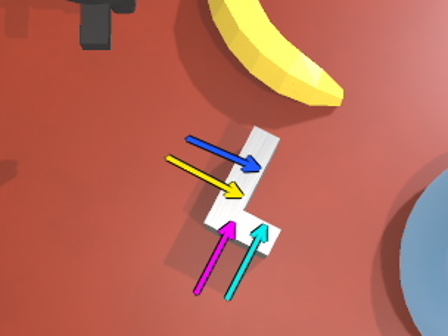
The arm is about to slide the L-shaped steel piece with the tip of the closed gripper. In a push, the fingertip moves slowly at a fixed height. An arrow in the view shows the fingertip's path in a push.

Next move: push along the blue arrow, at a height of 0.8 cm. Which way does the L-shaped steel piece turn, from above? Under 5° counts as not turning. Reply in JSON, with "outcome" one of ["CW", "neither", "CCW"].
{"outcome": "CW"}

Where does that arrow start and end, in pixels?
From (188, 138) to (257, 168)
